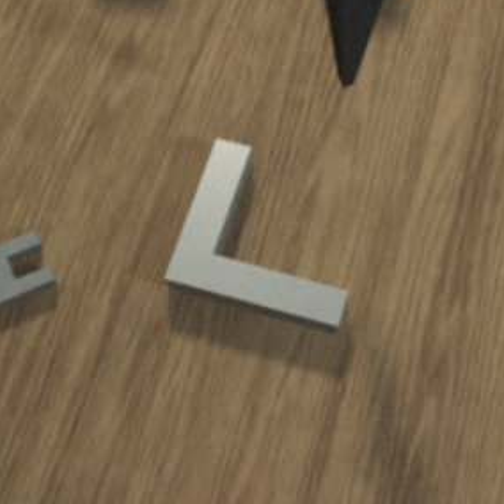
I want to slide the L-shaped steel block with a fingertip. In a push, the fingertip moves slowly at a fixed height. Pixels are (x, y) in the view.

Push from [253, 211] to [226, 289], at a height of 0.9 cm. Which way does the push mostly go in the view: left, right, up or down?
down

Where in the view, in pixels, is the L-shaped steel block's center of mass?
[239, 251]

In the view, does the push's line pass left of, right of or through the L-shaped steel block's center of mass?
Through it

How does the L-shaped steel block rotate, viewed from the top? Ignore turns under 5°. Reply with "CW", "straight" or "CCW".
straight
